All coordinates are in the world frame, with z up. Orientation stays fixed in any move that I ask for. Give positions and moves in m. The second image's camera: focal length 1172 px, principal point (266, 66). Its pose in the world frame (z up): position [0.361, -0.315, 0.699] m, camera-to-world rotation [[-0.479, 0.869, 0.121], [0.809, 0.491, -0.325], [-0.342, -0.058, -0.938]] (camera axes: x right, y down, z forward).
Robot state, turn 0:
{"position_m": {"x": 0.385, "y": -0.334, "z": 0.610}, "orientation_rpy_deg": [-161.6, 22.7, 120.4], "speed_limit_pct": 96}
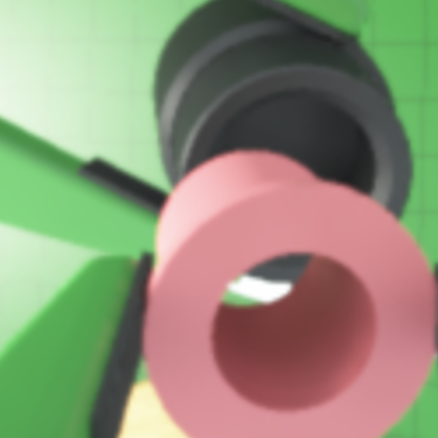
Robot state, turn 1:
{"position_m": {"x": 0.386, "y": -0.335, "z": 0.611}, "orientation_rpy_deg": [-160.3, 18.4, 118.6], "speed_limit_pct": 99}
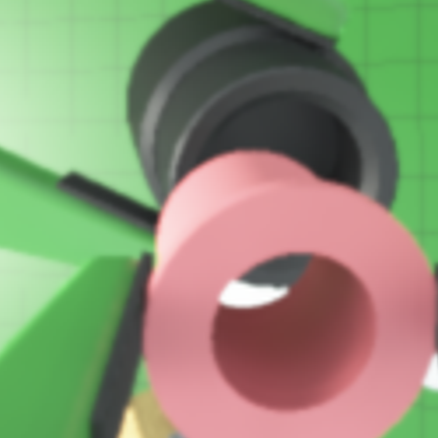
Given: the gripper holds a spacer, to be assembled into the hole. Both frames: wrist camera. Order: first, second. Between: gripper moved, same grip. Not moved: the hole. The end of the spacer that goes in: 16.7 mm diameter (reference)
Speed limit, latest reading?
99%
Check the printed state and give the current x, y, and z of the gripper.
{"x": 0.386, "y": -0.335, "z": 0.611}
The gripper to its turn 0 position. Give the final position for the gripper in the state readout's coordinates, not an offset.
{"x": 0.385, "y": -0.334, "z": 0.610}
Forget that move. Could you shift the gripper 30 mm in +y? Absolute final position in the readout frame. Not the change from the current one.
{"x": 0.386, "y": -0.305, "z": 0.611}
